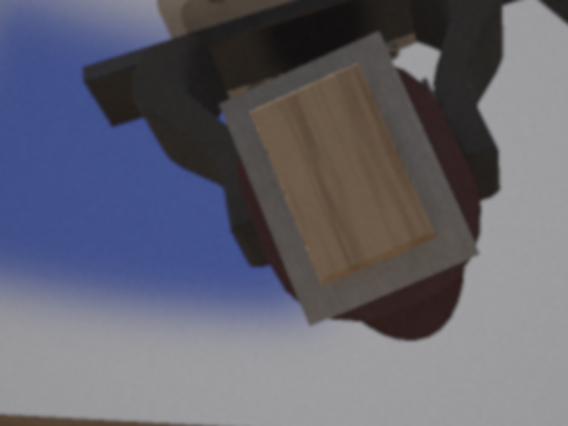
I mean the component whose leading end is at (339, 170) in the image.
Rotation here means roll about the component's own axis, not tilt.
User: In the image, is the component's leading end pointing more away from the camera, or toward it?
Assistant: toward
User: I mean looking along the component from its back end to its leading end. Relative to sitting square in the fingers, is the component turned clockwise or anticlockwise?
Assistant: clockwise
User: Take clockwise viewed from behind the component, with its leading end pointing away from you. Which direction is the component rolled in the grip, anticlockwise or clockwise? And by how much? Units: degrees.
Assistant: clockwise, 6.2°
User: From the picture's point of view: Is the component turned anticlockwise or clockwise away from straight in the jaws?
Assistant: anticlockwise
